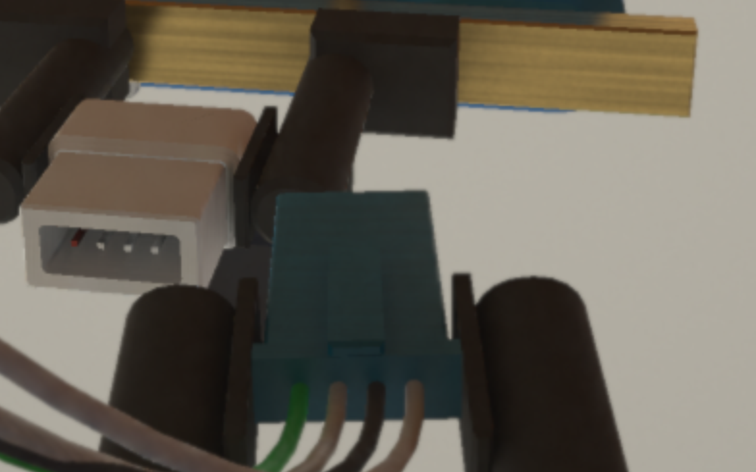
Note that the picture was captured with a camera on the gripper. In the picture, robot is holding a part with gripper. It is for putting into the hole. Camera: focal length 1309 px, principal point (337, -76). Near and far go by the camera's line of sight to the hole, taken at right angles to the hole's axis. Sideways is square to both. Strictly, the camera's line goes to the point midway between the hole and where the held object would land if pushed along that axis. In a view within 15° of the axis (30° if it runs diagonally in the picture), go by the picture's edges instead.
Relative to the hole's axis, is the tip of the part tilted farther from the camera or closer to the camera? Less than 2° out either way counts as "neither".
farther

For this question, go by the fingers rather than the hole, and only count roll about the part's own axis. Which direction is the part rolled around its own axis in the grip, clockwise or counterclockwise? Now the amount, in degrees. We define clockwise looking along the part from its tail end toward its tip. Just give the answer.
0.0°

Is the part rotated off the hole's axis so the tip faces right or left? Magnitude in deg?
7.1° left

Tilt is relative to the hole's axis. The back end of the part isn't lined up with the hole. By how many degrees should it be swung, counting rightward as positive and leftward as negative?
-7.1°

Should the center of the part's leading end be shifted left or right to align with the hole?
left

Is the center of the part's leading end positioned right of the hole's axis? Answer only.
yes

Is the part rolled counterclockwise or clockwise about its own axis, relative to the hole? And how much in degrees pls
1.7° counterclockwise

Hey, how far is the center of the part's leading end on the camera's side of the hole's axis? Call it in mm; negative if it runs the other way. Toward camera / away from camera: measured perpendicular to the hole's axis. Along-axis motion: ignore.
18.1

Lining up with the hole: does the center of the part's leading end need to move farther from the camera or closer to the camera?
farther
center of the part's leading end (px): (353, 214)
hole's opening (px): (110, 254)
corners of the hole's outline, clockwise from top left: (38, 224), (179, 235), (182, 285), (42, 273)
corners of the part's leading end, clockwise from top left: (276, 191), (429, 188), (429, 237), (279, 241)
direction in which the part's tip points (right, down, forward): [0.00, -0.29, 0.96]
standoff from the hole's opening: 3.3 mm
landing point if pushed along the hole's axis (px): (358, 197)
